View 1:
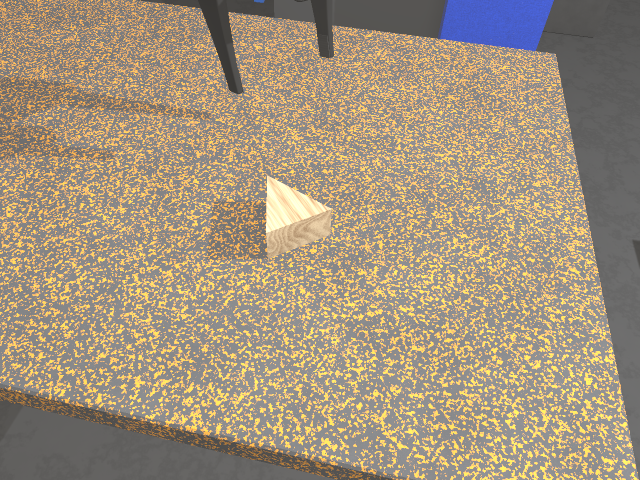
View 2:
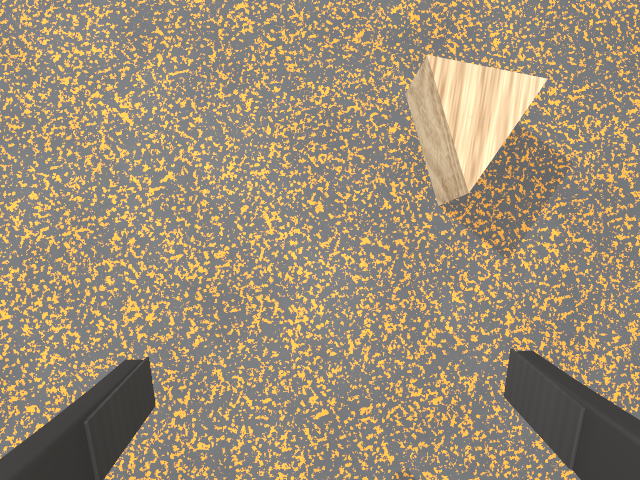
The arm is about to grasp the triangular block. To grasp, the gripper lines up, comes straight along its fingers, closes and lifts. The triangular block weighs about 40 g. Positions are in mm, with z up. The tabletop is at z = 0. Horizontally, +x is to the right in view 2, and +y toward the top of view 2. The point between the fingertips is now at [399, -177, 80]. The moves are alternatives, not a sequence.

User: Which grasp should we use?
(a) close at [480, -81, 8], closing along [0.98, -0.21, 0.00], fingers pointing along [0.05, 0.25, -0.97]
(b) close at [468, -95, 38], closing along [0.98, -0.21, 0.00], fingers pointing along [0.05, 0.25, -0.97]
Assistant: (a)

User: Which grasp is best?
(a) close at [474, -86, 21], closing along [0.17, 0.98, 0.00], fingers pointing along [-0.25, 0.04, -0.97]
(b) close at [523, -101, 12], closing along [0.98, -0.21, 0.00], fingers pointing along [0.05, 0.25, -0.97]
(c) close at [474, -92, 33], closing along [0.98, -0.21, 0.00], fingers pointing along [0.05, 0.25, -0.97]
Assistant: (a)

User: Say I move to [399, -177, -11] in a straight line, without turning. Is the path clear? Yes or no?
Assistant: No
